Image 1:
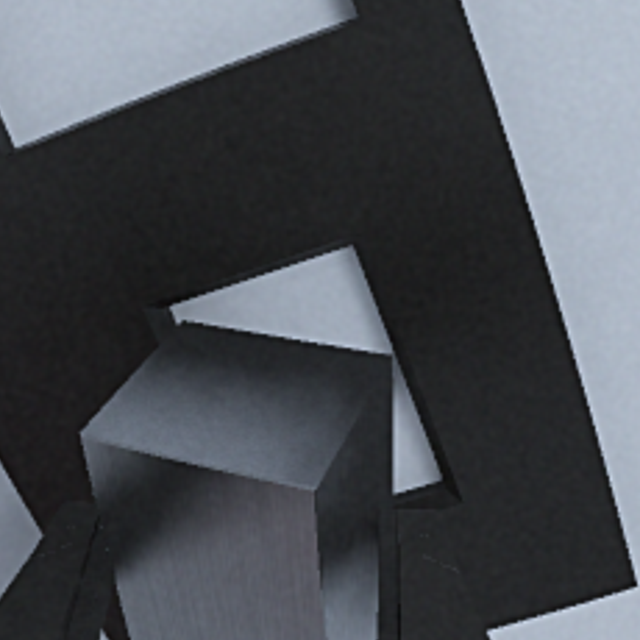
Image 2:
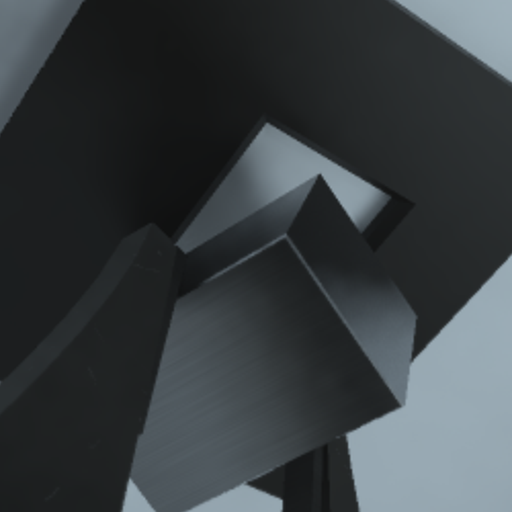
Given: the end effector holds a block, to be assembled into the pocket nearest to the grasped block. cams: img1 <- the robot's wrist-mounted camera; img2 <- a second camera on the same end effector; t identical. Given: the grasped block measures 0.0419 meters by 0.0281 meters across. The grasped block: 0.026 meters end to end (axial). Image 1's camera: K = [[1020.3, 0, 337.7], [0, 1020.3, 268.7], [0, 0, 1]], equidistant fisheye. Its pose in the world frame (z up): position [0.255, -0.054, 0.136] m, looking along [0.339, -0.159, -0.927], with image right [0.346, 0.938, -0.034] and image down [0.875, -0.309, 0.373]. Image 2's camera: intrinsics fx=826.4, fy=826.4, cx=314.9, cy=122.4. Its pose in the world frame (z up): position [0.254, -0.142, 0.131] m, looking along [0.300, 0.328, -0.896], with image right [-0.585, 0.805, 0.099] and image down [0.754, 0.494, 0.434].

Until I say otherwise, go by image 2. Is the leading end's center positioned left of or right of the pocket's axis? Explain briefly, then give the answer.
Leading end at (264, 303), pocket at (266, 255)
Gap along the axis ≈ 14.4 mm
Pushed straight in, it lands at (260, 253)
Its miss has a component of 5.6 px left
Scale that way ≈ 5.5 px/mm
Offset = 5.6 / 5.5 = 1.0 mm
So: left

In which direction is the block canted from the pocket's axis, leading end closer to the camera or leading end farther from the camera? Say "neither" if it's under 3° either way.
farther

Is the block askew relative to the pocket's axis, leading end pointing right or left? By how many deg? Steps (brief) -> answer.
Leading end at (264, 303)
20 mm back along its center line: (231, 366)
If it were straight, that would be at (270, 389)
The difference has a component of 37.1 px left
At about 6.97 px/mm, that's 37.1 / 6.97 = 5.3 mm
Its back end leans asin(5.3 / 20) = 15° that way, so its leading end points right
So: right, 15°

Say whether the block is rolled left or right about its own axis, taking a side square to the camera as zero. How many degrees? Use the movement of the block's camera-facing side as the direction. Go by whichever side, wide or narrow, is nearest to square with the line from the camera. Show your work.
Across its leading end, its midline runs from (216, 234) to (311, 369)
Square to the camera, that would run from (190, 263) to (339, 342)
So it's rolled about 30° right
So: right, 30°

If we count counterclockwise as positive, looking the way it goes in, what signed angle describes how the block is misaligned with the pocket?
-19°

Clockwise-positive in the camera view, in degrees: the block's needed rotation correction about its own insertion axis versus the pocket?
-19°
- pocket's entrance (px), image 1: (308, 410)
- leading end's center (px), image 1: (295, 467)
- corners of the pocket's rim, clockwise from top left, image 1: (159, 314), (352, 250), (447, 497), (271, 545)
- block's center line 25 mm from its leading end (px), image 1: (215, 594)
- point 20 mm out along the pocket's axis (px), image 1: (299, 486)
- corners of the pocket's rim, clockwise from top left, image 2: (267, 127), (400, 207), (265, 365), (135, 302)
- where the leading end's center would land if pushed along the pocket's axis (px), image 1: (302, 413)

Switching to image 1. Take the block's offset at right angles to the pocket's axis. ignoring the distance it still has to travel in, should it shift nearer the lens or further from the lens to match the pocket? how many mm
nearer the lens, 0.7 mm

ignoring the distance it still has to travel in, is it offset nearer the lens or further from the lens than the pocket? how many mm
further from the lens, 0.7 mm
